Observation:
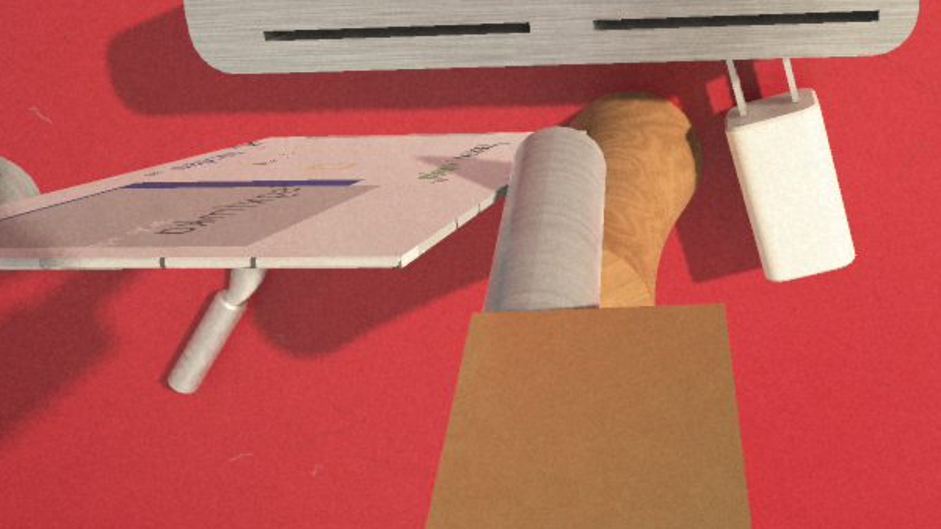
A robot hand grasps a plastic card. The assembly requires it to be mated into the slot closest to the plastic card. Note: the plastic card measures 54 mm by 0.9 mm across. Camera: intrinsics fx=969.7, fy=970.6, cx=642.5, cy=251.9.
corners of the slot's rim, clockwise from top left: (265, 31), (527, 22), (528, 32), (266, 41)
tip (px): (426, 136)
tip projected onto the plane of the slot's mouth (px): (483, 87)
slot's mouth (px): (395, 31)
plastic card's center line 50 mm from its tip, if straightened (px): (299, 244)
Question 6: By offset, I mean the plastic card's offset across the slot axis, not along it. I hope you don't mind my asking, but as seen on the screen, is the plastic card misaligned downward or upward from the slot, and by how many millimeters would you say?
Downward, 11.0 mm
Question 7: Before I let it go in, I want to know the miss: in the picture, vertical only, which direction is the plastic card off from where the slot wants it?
Down
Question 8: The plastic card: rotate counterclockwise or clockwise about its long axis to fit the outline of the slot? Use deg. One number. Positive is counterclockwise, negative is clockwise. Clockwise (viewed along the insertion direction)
0
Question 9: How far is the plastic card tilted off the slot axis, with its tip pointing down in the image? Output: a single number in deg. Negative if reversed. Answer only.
8
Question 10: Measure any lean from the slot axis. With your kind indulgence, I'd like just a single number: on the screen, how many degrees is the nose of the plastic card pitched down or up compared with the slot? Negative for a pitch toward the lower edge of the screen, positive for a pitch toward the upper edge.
-8°
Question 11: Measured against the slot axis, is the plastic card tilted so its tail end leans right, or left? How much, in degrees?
left, 1°
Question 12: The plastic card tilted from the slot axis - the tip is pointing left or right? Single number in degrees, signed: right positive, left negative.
1
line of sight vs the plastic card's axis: 20°
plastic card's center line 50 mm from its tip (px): (286, 188)
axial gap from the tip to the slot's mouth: 38.9 mm
